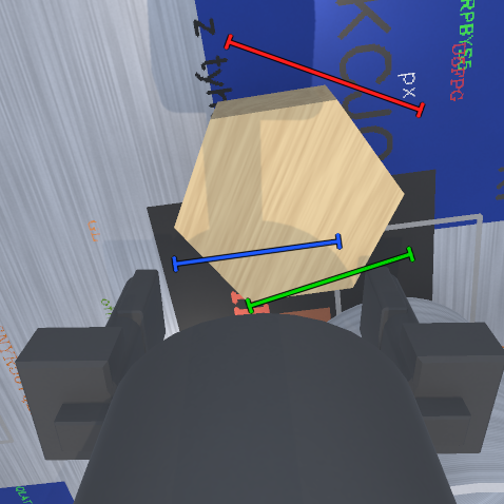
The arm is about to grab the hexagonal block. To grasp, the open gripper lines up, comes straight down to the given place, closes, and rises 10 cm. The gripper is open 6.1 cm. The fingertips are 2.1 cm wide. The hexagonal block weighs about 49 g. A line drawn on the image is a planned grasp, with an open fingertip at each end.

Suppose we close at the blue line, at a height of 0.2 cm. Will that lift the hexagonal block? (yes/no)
no
